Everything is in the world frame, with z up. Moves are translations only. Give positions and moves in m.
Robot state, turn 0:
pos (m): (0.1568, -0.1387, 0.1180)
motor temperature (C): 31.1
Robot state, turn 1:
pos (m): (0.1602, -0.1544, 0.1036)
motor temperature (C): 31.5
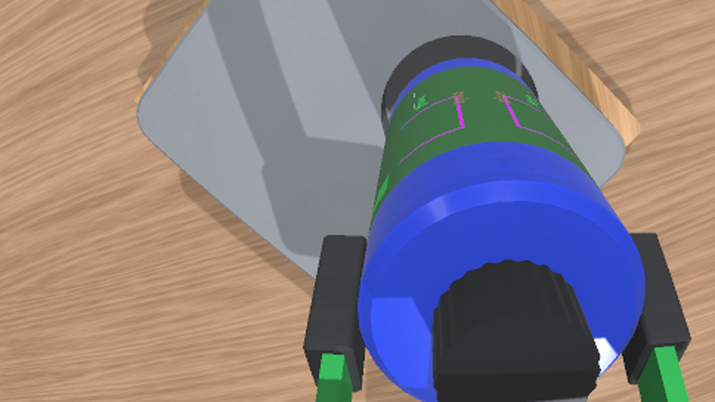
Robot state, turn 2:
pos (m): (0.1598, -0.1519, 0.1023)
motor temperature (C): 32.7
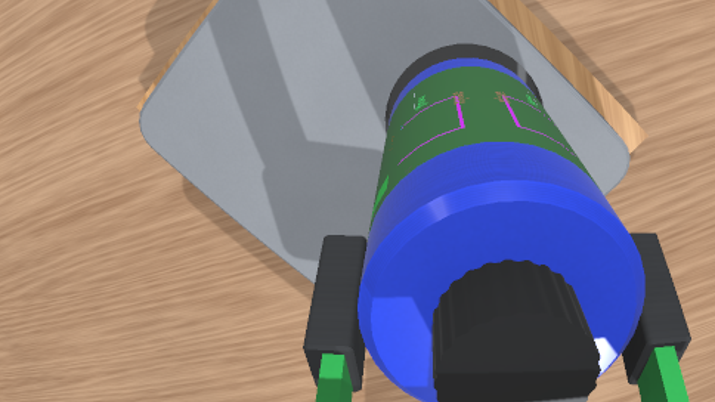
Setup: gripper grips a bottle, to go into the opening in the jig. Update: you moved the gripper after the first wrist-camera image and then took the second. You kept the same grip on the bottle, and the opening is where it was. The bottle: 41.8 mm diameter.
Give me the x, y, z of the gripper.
(0.1598, -0.1519, 0.1023)
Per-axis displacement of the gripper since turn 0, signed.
(0.0030, -0.0132, -0.0157)
